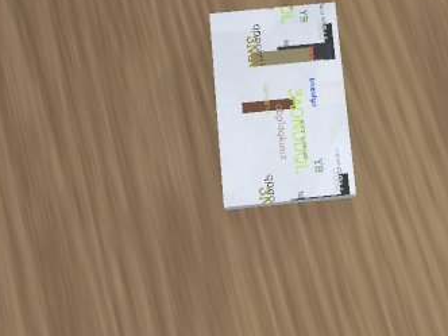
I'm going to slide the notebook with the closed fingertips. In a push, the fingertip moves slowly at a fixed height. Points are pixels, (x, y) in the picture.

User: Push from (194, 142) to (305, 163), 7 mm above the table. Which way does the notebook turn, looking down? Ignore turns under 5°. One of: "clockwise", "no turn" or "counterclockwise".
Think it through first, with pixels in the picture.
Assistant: In the picture, it goes mostly right.
The center of mass is at (281, 104).
The push's line passes below the center of mass.
Pushing right, below the center of mass, turns it counterclockwise.
Answer: counterclockwise
